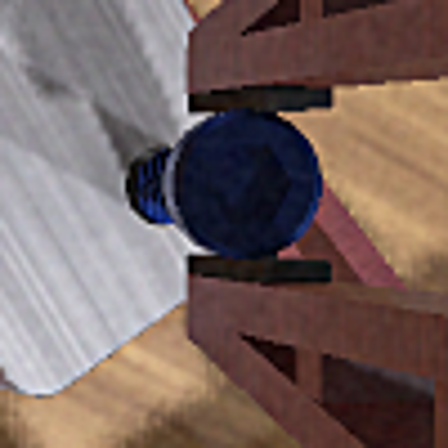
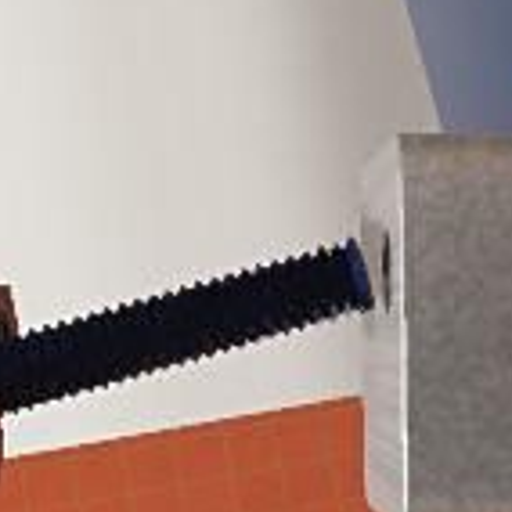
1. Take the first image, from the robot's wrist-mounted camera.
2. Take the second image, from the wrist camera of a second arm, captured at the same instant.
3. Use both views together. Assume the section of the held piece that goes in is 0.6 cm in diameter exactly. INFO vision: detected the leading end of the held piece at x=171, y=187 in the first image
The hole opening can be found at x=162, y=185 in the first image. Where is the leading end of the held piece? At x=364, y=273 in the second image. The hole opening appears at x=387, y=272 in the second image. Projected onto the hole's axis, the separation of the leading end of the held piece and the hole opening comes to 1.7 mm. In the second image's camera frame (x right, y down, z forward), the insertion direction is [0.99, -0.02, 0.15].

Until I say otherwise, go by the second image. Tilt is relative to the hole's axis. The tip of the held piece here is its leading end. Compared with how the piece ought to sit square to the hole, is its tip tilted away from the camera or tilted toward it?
Toward it
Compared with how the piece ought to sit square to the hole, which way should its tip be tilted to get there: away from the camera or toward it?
Away from the camera
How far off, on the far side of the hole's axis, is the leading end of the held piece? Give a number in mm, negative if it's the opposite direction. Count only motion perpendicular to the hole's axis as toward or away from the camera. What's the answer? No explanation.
-0.1
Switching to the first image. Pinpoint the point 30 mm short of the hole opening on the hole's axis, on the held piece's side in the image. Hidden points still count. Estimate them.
x=348, y=187
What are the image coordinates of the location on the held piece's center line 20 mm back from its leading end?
x=204, y=185
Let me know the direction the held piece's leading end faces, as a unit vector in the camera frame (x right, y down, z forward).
[-0.07, 0.02, 1.00]
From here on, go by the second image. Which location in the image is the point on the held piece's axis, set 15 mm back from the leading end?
x=171, y=328
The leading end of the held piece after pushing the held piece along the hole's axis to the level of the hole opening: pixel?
x=387, y=272
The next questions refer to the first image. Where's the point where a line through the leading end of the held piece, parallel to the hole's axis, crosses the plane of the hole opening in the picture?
x=162, y=187
